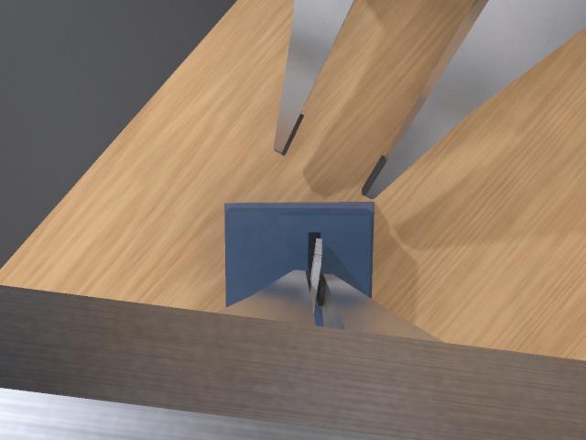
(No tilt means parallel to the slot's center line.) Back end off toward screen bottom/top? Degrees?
Toward screen bottom, 3.4°

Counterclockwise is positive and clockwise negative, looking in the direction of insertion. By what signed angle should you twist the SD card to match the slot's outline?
+7.4°

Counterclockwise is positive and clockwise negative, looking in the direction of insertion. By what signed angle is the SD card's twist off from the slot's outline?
-7.4°

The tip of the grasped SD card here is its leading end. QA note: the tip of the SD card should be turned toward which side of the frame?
Left

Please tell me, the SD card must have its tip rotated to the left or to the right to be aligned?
To the left.

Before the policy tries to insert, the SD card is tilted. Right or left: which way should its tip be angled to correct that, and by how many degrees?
Left, 5.1 degrees
